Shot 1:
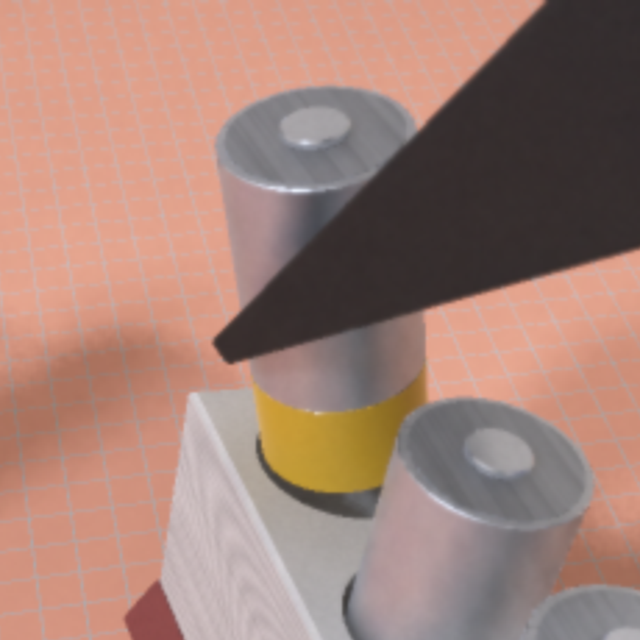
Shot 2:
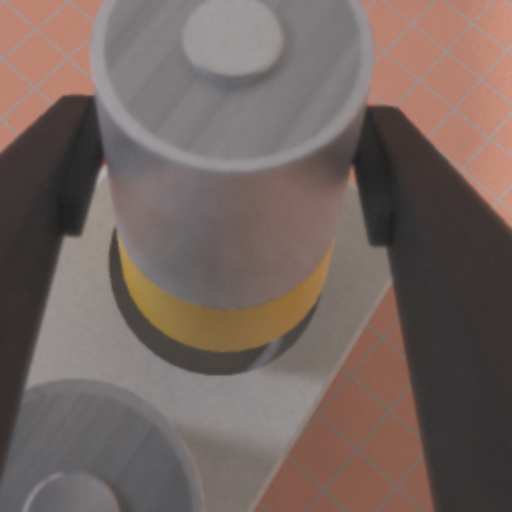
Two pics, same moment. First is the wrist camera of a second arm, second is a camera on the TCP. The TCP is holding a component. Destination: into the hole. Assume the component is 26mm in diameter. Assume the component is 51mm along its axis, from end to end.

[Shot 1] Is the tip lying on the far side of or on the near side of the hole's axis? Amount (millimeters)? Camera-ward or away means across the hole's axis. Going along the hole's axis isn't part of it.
0 mm
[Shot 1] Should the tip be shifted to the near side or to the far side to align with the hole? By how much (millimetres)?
0 mm
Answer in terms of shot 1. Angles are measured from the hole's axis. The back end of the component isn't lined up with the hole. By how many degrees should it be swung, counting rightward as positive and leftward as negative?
+15.6°
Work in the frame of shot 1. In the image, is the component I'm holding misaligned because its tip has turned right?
Yes
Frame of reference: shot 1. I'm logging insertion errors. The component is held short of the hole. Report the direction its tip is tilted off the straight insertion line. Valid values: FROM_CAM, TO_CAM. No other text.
FROM_CAM
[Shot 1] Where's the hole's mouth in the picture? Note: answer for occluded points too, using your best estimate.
(344, 458)
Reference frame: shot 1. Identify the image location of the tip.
(345, 437)
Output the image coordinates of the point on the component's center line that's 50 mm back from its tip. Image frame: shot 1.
(315, 133)
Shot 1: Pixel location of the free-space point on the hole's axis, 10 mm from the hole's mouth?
(358, 406)
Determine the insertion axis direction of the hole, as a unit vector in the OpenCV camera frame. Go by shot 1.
[-0.21, 0.67, 0.72]
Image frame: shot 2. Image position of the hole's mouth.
(218, 261)
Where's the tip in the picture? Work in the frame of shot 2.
(225, 250)
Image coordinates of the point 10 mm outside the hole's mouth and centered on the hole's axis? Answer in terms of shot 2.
(235, 248)
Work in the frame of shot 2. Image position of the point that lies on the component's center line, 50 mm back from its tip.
(233, 42)
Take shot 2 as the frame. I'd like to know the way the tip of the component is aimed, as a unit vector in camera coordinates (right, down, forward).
[-0.04, 0.53, 0.84]
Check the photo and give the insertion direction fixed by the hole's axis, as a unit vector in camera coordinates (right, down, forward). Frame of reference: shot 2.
[-0.24, 0.34, 0.91]
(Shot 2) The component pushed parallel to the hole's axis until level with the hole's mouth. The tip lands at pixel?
(219, 255)
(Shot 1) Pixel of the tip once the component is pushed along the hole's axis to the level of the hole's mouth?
(340, 455)
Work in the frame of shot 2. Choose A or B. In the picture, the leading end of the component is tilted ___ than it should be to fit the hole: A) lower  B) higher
A
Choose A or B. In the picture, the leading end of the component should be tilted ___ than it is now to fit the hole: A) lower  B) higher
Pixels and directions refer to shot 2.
B
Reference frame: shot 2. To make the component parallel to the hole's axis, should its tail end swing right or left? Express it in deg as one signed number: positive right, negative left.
11.2
